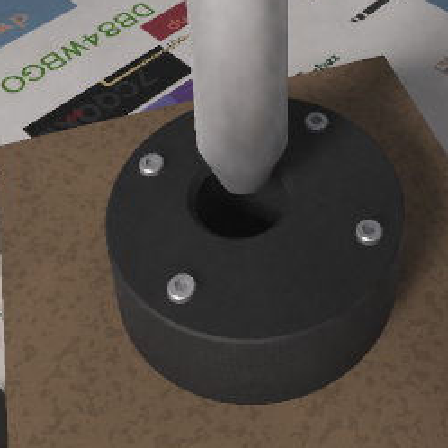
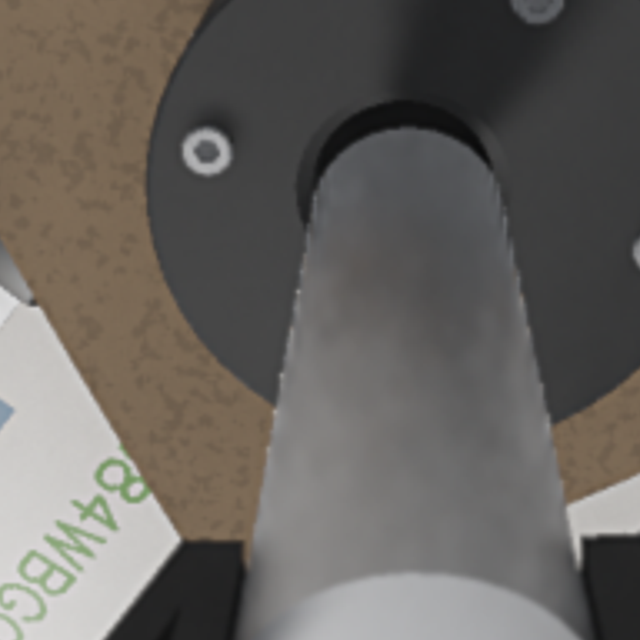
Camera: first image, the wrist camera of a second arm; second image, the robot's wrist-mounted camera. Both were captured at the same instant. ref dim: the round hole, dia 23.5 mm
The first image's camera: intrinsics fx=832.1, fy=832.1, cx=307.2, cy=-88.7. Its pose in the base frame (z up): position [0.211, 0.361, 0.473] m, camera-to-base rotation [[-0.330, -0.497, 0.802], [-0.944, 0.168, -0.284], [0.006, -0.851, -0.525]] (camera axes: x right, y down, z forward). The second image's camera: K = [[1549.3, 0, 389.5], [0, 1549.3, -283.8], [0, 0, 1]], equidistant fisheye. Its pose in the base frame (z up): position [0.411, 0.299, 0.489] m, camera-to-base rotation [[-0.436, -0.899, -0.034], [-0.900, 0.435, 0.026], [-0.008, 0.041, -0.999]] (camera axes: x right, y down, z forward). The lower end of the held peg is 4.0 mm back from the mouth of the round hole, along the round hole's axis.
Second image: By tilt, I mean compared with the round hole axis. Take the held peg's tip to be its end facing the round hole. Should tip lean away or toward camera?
toward
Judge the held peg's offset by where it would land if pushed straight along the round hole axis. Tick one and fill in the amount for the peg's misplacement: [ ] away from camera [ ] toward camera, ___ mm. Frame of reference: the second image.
Toward camera, 2.3 mm
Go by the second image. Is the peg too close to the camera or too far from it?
Too close
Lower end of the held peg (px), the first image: [243, 176]
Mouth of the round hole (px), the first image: [240, 193]
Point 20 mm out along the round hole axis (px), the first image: [237, 137]
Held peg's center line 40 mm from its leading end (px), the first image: [239, 51]
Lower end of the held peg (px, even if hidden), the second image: [407, 185]
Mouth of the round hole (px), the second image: [403, 191]
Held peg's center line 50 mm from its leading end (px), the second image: [409, 344]
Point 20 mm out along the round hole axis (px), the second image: [403, 250]
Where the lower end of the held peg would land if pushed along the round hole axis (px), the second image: [407, 175]
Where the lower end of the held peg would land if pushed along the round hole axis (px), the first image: [244, 186]
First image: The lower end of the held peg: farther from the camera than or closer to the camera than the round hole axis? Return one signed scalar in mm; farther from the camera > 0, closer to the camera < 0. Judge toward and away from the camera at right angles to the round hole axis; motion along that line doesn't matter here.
2.1
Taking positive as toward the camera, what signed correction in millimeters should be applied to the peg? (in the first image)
+2.1 mm
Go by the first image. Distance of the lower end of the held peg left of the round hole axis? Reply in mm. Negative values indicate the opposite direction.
-1.0
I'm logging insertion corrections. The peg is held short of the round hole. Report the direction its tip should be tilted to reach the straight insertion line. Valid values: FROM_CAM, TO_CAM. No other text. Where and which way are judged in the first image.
FROM_CAM
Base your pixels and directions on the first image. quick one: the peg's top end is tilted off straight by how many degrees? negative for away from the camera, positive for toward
-2.0°
